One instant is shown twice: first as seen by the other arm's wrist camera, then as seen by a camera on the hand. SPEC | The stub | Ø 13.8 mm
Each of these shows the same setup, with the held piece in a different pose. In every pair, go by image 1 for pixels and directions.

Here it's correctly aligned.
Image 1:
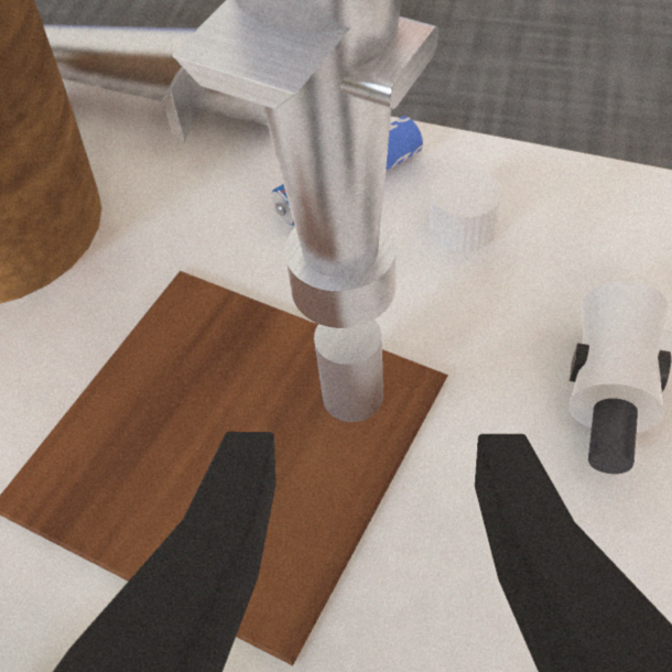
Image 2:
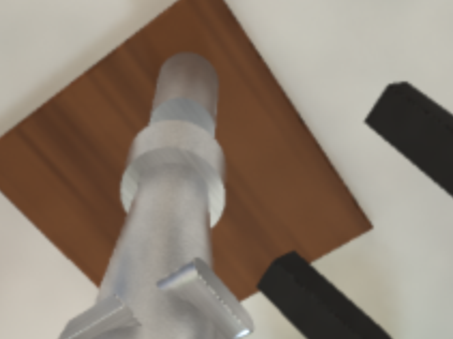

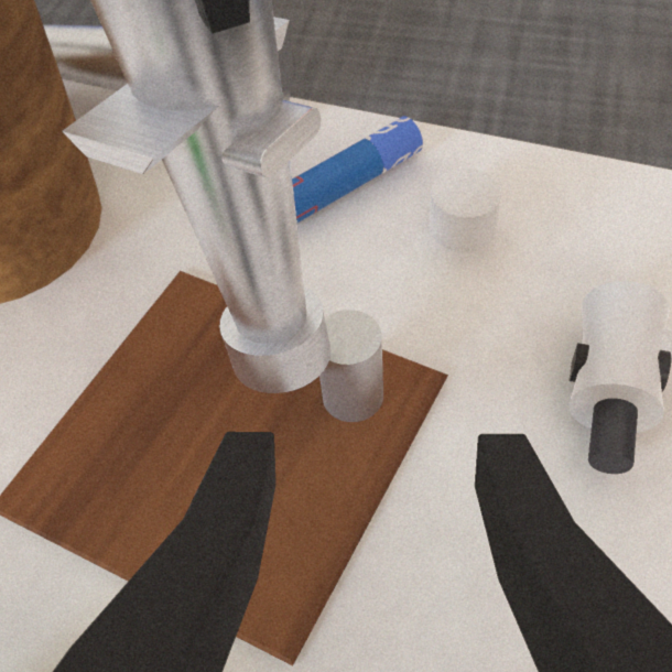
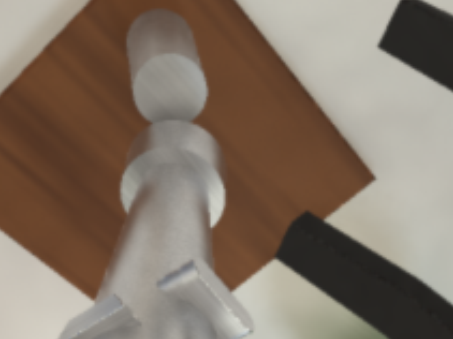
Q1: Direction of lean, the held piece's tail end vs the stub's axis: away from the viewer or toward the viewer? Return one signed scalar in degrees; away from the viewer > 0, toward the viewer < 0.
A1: 9
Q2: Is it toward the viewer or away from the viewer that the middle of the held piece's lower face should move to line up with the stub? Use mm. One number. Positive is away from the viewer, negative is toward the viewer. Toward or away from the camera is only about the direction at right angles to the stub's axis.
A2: 4

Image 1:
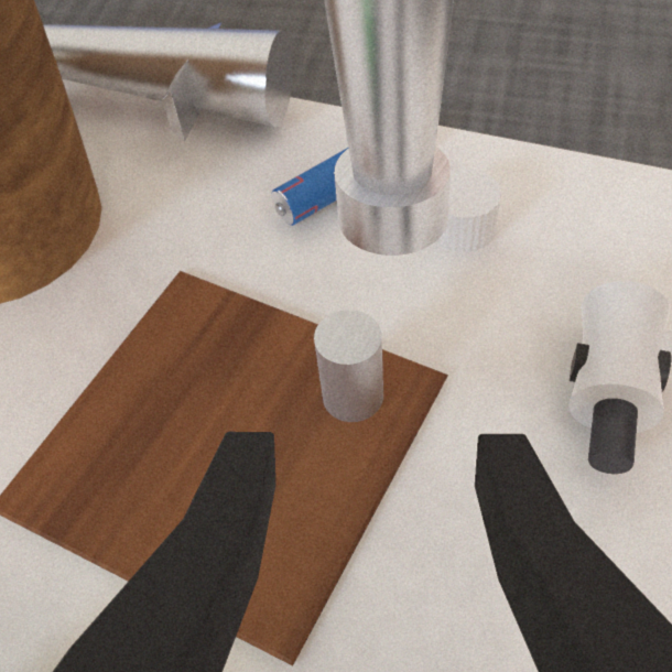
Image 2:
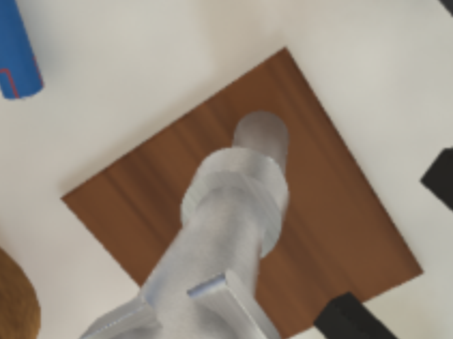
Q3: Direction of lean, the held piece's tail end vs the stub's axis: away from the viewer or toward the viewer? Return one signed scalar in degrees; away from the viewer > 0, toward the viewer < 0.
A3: 5
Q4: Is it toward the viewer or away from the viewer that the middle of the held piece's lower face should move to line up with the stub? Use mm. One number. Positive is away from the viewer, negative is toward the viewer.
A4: -6

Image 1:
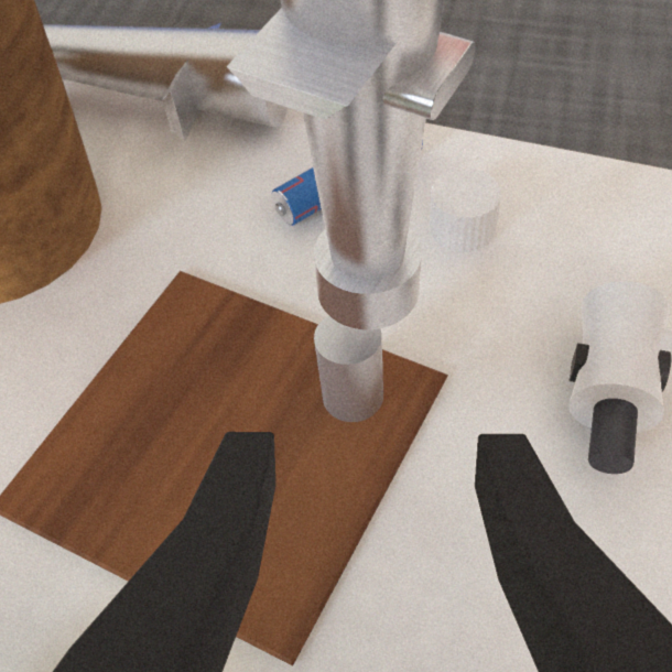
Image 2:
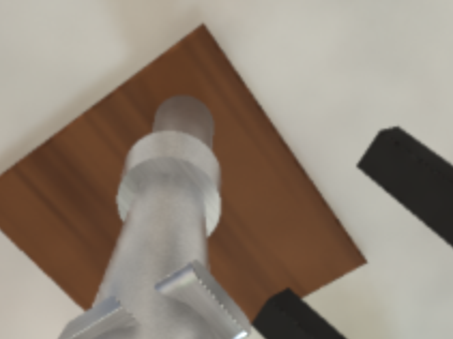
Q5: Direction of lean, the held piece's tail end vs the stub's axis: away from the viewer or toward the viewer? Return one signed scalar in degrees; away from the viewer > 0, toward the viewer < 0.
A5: 0
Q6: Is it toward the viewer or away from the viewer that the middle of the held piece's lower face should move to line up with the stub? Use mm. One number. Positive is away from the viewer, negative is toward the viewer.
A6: -2

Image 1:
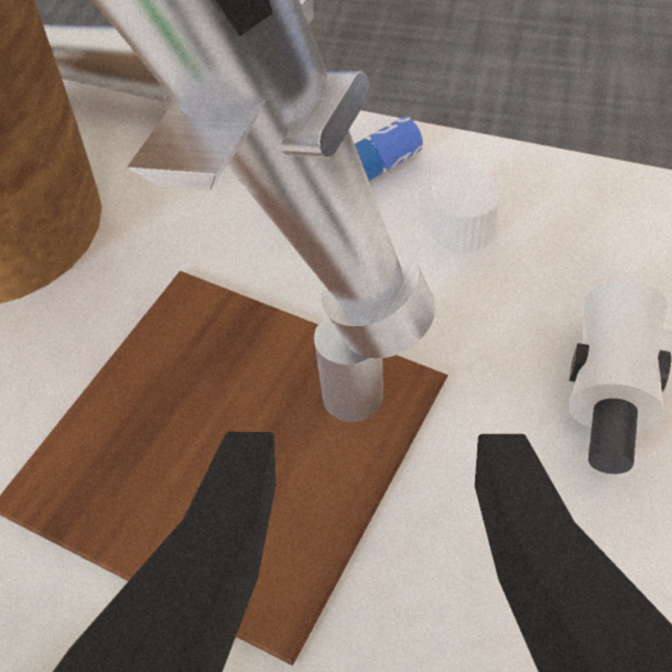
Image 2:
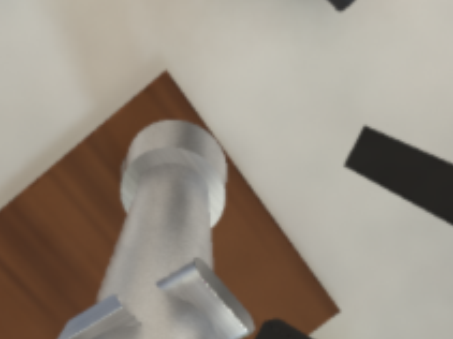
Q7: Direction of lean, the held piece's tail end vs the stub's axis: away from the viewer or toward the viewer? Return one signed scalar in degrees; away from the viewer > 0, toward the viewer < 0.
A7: 2
